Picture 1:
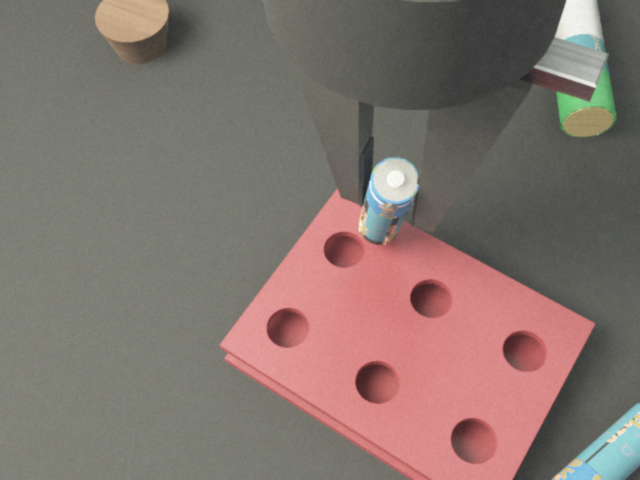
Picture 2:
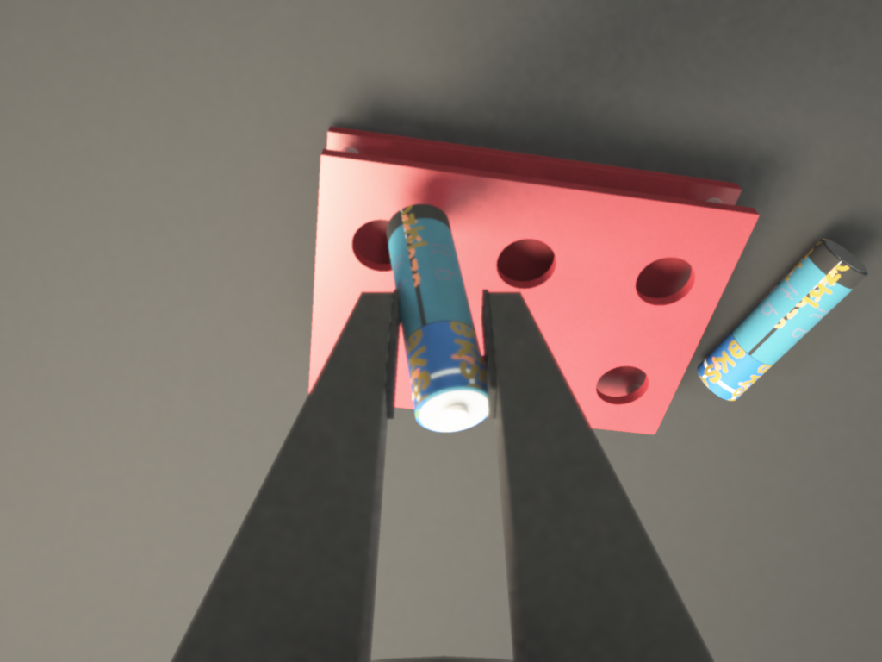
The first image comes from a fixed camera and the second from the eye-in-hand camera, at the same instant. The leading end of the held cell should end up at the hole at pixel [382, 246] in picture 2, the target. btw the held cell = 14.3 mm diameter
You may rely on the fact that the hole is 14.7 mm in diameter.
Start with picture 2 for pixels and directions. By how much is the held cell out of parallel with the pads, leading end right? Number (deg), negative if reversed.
-9

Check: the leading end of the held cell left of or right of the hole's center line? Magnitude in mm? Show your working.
Leading end at (417, 227), hole at (382, 246)
Gap along the axis ≈ 7.9 mm
Pushed straight in, it lands at (418, 210)
Its miss has a component of 33.4 px right
Scale that way ≈ 4.22 px/mm
Offset = 33.4 / 4.22 = 7.9 mm
Answer: Right, 7.9 mm

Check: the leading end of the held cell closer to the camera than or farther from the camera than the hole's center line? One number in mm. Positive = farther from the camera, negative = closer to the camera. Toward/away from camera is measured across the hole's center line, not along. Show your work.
Picture 2: leading end at (417, 227), hole at (382, 246)
Picture 1: leading end at (378, 225), hole at (344, 249)
Let g be the gap along the axis, d the offset away from picture 2's camera, and s the offset to the right in picture 2
s ≈ 7.9 mm
In picture 2 it looks -5.1 mm out along the axis: 0.53 g + 0.85 d - 0.04 s = -5.1
In picture 1 it looks 8.3 mm out along the axis: 0.47 g - 0.77 d - 0.44 s = 8.3
Solving: g = 7.8 mm, d = -10.5 mm
Answer: -10.5

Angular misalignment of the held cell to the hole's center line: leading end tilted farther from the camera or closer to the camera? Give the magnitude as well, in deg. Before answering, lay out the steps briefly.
Leading end at (417, 227)
50 mm back along its center line: (454, 411)
If it were straight, that would be at (411, 376)
The difference has a component of 37.9 px farther from the camera
At about 4.17 px/mm, that's 37.9 / 4.17 = 9.1 mm
Its rear end leans asin(9.1 / 50) = 10° that way, so its leading end points closer to the camera
Answer: Closer, 10°

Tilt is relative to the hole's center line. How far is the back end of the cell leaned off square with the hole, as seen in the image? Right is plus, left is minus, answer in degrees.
10°

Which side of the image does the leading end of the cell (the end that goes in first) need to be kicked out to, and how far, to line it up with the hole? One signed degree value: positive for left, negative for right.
-10°
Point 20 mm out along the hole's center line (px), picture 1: (344, 221)
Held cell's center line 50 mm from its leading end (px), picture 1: (395, 179)
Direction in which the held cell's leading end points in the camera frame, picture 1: [-0.03, 0.25, 0.97]
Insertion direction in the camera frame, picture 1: [0.02, 0.48, 0.88]
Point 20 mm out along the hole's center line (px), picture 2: (376, 294)
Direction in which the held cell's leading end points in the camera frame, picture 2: [-0.15, -0.76, 0.64]
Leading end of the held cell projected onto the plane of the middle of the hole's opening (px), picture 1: (378, 236)

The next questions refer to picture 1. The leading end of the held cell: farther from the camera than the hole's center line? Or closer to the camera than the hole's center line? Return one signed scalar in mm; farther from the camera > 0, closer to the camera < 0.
5.8

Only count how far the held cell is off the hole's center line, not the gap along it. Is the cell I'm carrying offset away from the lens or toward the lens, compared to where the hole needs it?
It's offset away from the lens.
